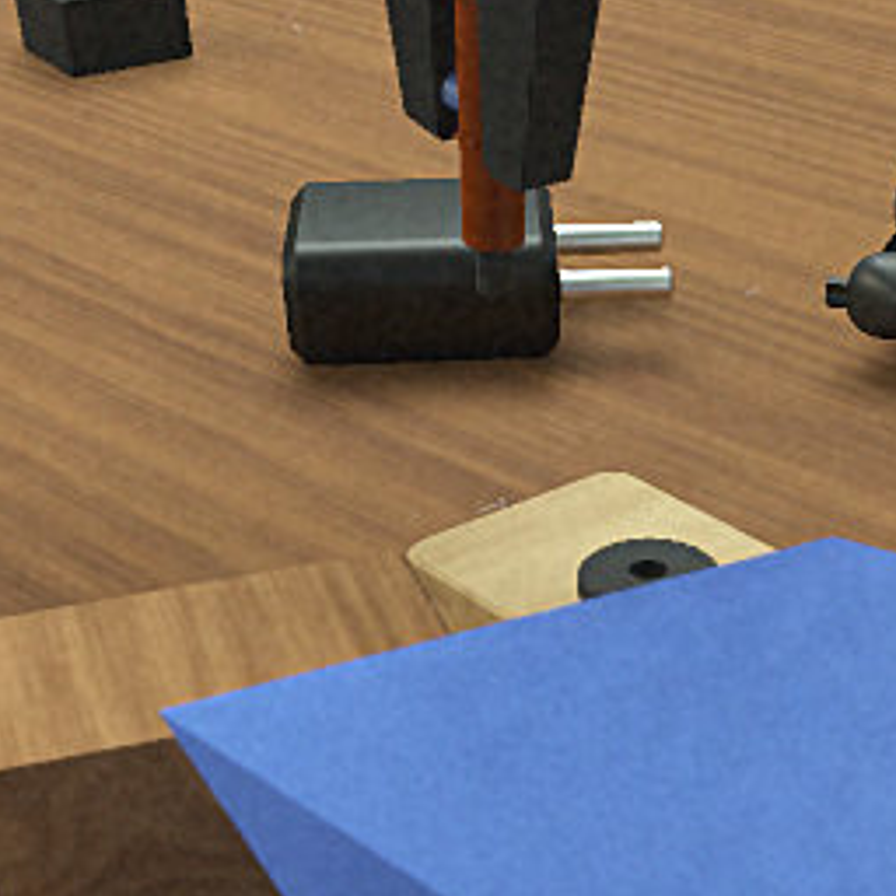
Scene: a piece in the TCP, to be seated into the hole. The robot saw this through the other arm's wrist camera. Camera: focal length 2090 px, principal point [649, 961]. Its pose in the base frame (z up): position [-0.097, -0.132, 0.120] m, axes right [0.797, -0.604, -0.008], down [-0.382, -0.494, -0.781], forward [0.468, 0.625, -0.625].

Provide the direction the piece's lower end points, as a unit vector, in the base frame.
[0.02, 0.09, -1.00]

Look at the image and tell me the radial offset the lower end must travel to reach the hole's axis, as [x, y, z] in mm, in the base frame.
[4.5, -20.8, 0.0]

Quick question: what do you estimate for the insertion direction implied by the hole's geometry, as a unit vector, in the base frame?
[0.00, 0.00, -1.00]

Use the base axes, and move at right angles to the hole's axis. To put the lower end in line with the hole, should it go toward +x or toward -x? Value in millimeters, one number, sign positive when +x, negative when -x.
+5

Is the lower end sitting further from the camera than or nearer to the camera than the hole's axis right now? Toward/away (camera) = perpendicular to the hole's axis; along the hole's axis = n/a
further

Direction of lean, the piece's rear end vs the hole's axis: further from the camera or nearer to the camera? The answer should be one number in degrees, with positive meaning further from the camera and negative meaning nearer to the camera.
-5.1

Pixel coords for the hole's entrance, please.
[648, 569]

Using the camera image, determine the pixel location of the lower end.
[495, 289]

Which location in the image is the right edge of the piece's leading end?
[513, 289]

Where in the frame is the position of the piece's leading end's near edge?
[494, 297]

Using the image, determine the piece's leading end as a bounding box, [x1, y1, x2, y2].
[476, 280, 513, 297]

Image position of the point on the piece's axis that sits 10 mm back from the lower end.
[493, 197]

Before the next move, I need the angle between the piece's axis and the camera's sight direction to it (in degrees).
64.1°

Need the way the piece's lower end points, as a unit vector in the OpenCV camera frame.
[-0.03, 0.72, 0.69]

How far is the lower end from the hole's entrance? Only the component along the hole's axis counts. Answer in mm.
26 mm

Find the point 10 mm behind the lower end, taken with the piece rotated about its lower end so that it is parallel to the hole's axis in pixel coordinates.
[489, 194]

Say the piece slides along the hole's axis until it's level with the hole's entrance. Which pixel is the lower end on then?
[507, 512]
